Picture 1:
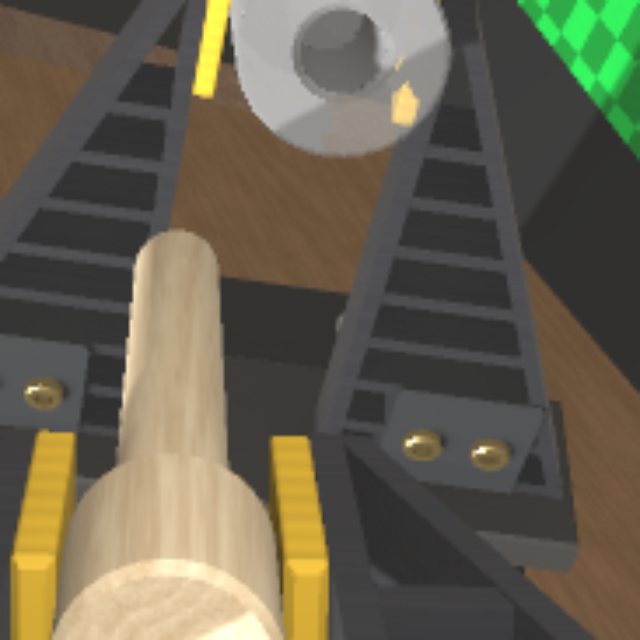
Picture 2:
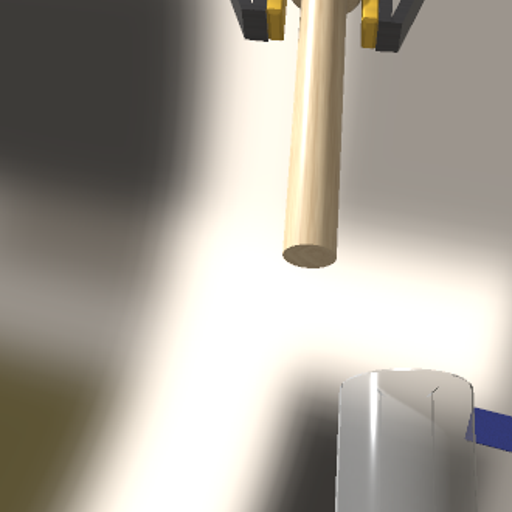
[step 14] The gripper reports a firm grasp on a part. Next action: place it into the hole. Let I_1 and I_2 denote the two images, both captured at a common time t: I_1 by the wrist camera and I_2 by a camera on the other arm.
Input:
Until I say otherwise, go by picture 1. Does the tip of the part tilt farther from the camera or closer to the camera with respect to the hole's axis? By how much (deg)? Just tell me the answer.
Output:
0°

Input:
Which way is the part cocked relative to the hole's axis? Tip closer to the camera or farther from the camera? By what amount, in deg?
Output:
0°

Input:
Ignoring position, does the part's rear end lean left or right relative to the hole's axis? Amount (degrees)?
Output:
0°

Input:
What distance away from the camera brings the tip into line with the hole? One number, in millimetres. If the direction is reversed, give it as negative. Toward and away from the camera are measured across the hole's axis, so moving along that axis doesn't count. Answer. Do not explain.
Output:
-12

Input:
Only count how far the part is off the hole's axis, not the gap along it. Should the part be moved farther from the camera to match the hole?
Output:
No
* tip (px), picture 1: (176, 270)
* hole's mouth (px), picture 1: (343, 53)
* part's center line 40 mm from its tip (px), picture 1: (170, 528)
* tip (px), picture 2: (309, 256)
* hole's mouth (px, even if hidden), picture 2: (406, 387)
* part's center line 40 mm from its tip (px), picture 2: (324, 3)
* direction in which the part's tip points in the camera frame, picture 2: [0.00, 0.92, -0.38]
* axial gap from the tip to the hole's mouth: 11 mm
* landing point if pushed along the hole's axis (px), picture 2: (304, 347)
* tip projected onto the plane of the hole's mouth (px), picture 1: (177, 223)

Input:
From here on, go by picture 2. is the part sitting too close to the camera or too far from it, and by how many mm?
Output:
too close to the camera, 16 mm

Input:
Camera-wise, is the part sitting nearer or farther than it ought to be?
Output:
nearer
